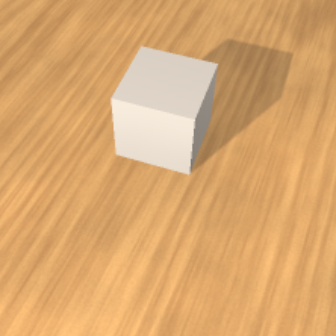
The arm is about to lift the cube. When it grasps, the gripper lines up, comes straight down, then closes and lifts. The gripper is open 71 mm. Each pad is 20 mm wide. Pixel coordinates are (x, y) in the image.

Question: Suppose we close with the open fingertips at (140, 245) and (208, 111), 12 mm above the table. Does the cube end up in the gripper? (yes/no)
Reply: no
